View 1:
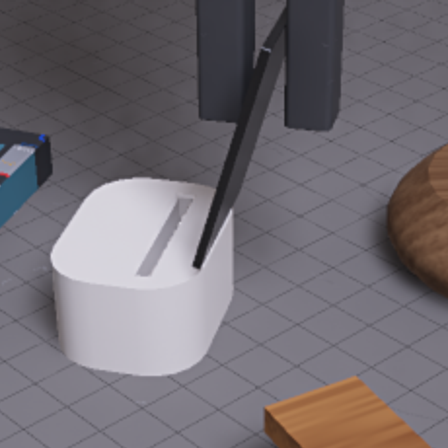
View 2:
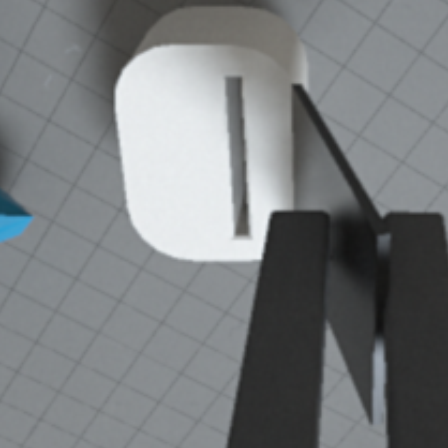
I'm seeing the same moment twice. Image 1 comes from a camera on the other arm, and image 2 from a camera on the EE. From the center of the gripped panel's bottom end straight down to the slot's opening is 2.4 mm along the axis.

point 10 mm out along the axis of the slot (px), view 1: [162, 194]
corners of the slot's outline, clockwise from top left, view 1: [178, 195], [192, 196], [148, 275], [134, 273]
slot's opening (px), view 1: [164, 233]
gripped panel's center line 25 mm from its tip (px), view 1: [246, 134]
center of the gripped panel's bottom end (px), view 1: [216, 229]
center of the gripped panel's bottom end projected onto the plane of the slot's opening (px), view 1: [216, 238]
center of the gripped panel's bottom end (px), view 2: [297, 165]

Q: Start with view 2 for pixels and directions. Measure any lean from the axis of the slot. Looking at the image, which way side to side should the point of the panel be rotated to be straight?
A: Right

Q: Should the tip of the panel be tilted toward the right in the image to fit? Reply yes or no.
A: yes
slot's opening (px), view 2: [237, 161]
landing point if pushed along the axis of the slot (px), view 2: [298, 159]
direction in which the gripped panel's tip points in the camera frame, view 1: [-0.23, 0.69, 0.68]
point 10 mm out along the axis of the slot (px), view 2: [230, 185]
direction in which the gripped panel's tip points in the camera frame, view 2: [-0.27, -0.45, 0.85]
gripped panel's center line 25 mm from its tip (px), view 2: [330, 231]
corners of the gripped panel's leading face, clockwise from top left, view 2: [290, 83], [301, 82], [304, 238], [294, 240]

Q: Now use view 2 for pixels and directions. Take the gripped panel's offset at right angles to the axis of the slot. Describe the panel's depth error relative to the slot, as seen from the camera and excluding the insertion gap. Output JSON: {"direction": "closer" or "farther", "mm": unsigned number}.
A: {"direction": "closer", "mm": 3}

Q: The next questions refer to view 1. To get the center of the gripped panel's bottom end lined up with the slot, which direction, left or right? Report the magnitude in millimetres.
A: 12 mm left

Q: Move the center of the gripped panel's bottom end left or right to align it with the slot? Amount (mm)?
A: 12 mm left
